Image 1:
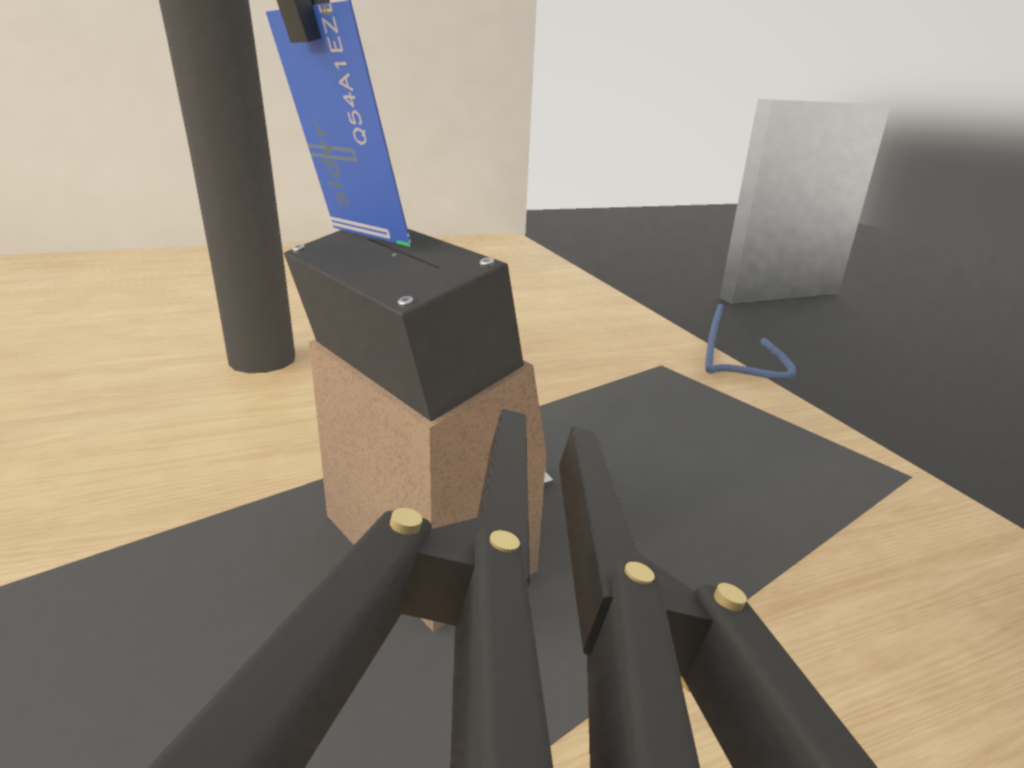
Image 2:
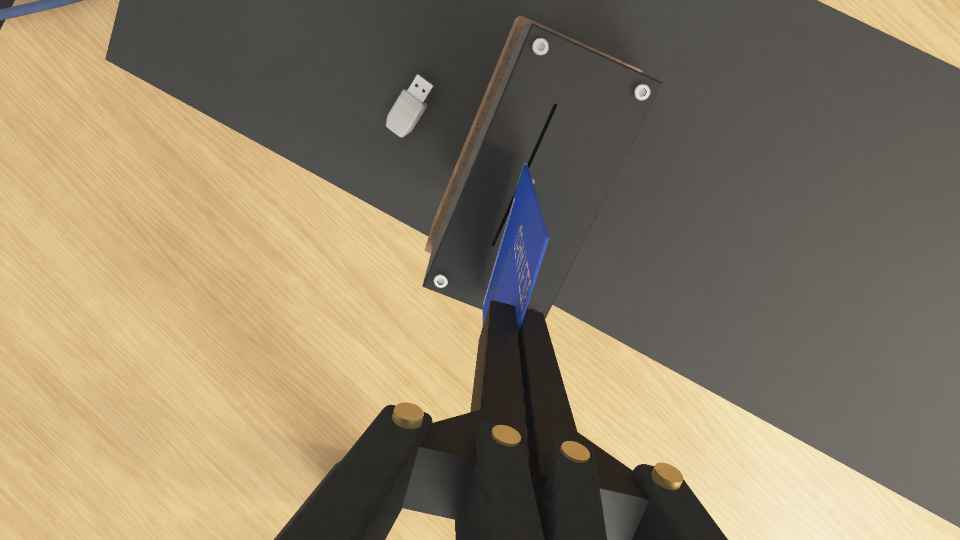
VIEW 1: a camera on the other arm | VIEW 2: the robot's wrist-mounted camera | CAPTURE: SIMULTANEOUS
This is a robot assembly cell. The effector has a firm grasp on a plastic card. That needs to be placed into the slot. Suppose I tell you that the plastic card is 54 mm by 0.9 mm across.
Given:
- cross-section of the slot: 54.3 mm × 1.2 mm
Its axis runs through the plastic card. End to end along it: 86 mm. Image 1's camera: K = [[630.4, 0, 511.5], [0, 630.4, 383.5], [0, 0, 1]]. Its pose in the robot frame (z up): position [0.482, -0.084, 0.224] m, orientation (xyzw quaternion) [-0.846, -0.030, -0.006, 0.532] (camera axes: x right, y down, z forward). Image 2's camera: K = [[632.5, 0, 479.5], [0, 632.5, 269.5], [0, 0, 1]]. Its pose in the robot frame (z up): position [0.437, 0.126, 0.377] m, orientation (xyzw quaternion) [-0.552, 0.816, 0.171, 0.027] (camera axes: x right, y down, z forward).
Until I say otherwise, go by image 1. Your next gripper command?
Roll the plastic card 7.7° clockwise, as seen from its rear end. Shift the plastic card 11 mm right and 18 mm towards the camera. Then push it straight in.
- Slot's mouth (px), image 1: x=401, y=252
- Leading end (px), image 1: x=370, y=236
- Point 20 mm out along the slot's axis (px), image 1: x=389, y=205
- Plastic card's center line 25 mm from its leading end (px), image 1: x=354, y=178
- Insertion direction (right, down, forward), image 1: [0.14, 0.81, 0.57]
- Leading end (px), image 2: x=503, y=235
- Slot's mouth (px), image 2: x=522, y=177
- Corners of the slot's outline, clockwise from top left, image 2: x=552, y=106, x=556, y=107, x=495, y=244, x=492, y=242
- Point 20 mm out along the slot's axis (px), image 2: x=526, y=191
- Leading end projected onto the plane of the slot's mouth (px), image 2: x=503, y=232
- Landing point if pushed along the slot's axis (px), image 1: x=372, y=243
